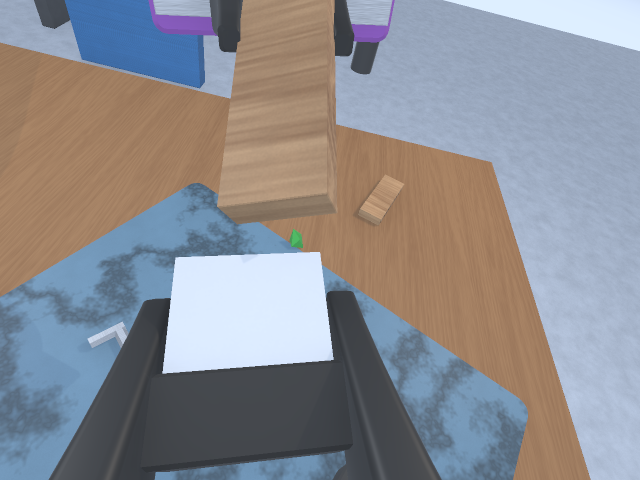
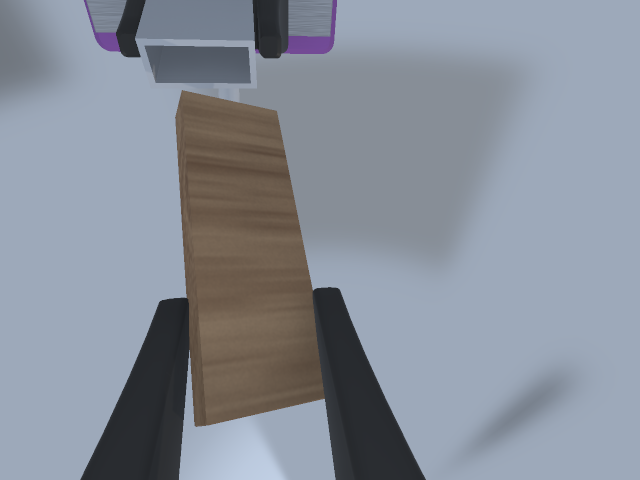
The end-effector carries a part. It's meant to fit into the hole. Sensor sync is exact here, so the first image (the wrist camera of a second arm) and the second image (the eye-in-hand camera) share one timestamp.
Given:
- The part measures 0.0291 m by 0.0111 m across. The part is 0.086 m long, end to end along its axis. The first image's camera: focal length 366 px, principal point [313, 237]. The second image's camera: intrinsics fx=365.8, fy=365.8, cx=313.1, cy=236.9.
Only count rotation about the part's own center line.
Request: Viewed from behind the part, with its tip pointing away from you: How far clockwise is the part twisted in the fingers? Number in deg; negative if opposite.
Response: 22.3

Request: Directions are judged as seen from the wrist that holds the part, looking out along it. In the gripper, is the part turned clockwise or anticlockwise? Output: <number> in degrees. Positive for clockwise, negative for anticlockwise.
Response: 22.3

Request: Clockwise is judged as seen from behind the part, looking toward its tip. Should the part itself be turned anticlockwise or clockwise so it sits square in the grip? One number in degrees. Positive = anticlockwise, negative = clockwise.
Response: 22.3

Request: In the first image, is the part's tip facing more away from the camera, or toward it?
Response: toward
